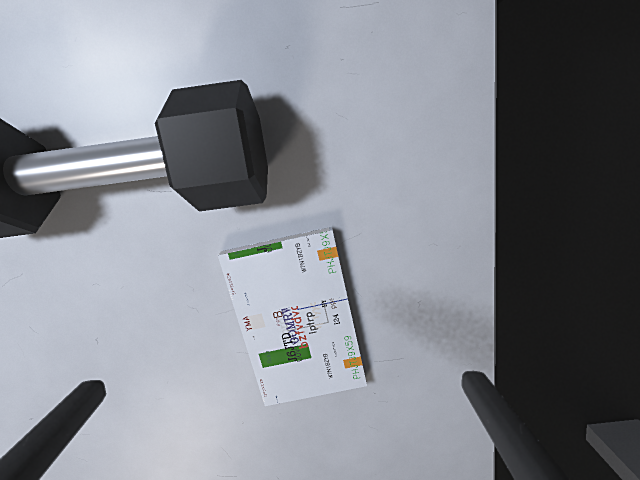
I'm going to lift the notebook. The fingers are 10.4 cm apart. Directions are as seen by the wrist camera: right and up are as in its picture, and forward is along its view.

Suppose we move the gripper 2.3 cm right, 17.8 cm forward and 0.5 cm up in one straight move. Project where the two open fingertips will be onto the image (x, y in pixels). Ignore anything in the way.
(270, 288) and (402, 285)

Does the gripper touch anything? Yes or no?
Yes

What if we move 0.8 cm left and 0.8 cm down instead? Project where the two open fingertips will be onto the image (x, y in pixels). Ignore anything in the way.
(78, 417) and (434, 408)

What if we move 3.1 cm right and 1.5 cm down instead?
(211, 441) and (567, 432)
